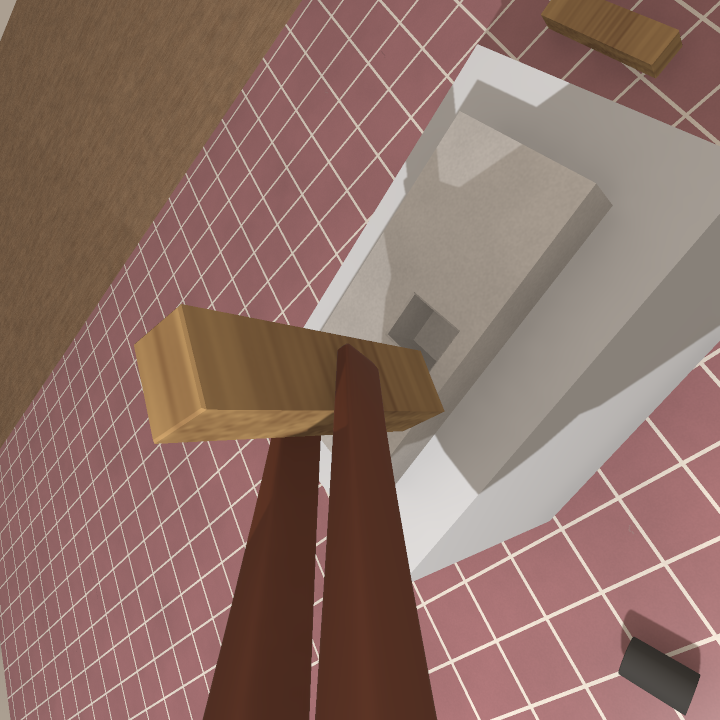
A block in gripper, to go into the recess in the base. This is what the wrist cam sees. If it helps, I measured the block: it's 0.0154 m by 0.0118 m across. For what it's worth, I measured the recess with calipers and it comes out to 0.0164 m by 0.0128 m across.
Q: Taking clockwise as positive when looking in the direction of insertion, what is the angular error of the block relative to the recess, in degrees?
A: 25.3°
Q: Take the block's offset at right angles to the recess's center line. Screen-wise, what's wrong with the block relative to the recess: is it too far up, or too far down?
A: It's too far down on the screen.
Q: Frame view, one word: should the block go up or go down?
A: up
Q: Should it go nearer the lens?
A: No
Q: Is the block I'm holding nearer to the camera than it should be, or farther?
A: It's nearer than it should be.
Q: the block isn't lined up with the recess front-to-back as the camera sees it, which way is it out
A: forward, toward the camera
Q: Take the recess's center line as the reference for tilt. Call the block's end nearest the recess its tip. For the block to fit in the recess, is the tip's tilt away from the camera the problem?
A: Yes
